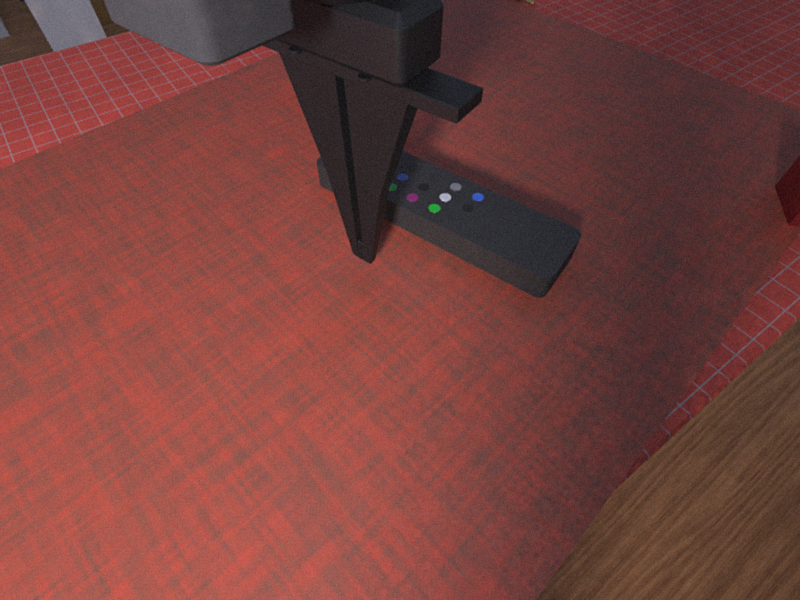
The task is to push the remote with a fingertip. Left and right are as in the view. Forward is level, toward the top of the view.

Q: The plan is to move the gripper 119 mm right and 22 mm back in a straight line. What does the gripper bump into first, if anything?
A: The remote
